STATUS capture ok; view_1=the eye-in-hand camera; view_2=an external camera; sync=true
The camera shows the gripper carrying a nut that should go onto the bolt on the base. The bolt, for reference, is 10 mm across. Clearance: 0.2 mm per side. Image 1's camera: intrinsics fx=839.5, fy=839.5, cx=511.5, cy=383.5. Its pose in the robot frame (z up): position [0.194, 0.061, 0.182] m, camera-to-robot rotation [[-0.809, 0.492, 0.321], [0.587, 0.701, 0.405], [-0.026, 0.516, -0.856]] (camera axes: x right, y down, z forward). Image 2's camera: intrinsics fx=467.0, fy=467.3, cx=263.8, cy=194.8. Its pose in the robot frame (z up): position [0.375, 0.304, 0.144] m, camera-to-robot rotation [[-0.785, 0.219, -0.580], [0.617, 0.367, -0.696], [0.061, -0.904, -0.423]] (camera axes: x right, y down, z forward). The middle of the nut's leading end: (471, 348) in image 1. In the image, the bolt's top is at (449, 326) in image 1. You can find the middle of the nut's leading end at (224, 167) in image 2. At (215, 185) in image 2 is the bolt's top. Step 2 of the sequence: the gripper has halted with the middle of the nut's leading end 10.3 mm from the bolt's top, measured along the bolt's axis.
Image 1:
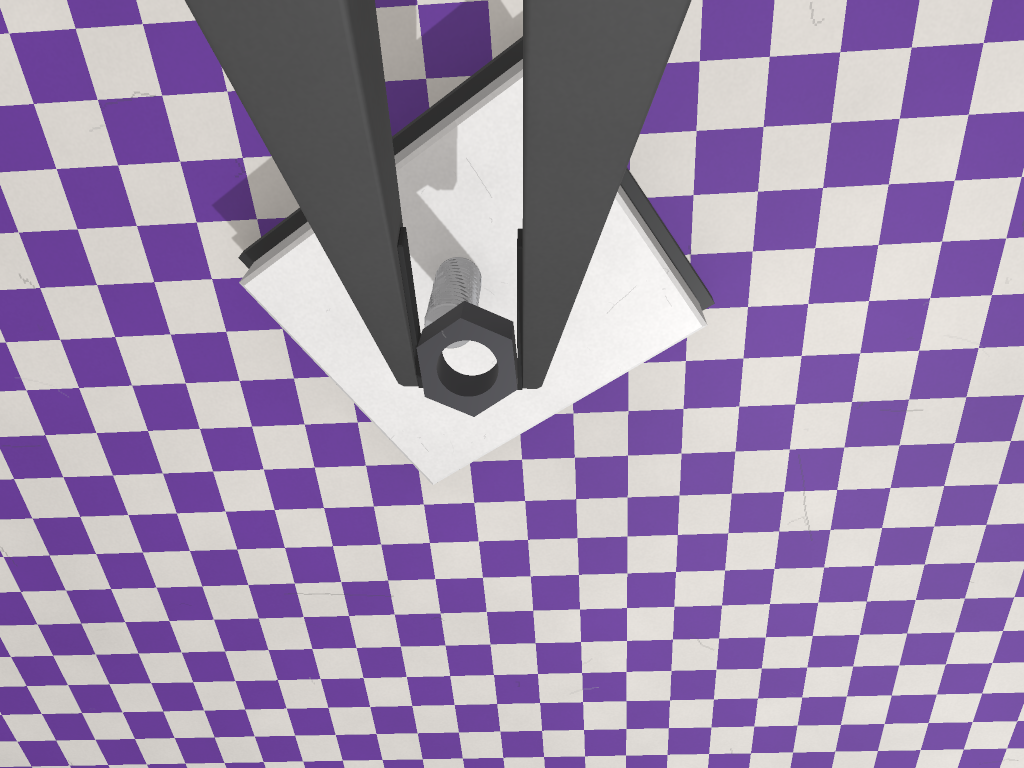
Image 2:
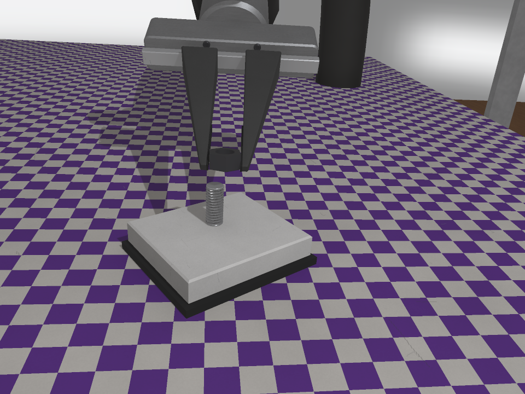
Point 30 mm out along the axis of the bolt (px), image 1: (432, 413)
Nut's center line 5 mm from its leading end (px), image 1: (469, 360)
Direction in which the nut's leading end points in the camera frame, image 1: [0.03, -0.44, 0.90]
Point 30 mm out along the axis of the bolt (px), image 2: (215, 131)
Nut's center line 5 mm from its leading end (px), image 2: (224, 158)
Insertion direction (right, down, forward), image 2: [-0.06, 0.90, 0.42]
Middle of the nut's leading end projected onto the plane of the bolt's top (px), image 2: (224, 184)
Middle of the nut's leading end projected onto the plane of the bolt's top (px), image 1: (474, 322)
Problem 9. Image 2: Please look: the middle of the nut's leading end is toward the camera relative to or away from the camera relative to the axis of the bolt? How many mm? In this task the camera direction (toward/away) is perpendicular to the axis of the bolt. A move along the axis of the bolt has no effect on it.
Away, 0.8 mm
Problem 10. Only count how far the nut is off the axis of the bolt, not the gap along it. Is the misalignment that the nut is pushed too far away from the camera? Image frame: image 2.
Yes
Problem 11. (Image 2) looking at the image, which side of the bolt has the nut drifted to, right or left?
right
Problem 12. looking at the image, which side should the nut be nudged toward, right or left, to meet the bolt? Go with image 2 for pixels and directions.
left
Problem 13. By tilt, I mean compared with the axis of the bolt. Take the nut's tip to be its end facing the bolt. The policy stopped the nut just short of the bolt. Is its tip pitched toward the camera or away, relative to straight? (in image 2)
Its tip is pitched toward the camera.
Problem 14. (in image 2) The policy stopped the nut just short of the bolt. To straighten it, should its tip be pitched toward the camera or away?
Its tip should be pitched away from the camera.
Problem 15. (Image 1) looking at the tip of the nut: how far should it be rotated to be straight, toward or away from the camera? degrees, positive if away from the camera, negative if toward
-5°
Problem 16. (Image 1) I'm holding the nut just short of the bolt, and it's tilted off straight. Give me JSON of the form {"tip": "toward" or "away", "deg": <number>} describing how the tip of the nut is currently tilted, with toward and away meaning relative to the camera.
{"tip": "away", "deg": 5}
